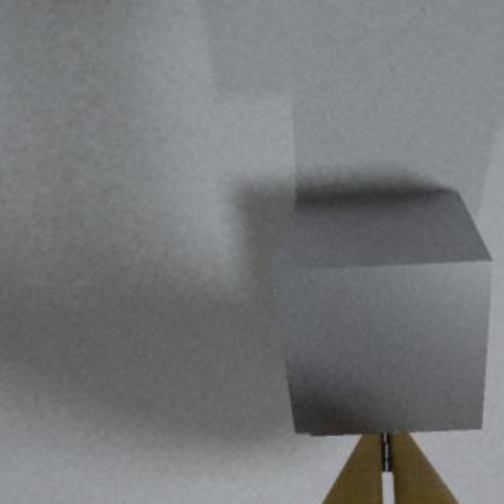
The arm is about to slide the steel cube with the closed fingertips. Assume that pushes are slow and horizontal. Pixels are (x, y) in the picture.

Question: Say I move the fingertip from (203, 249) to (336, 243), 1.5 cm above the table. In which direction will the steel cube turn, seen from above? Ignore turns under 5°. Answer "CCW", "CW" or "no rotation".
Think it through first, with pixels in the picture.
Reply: In the picture, it goes mostly right.
The center of mass is at (382, 306). Projected to the push's height, it's at (381, 291).
The push's line passes above the center of mass.
Pushing right, above the center of mass, turns it clockwise.
Answer: CW
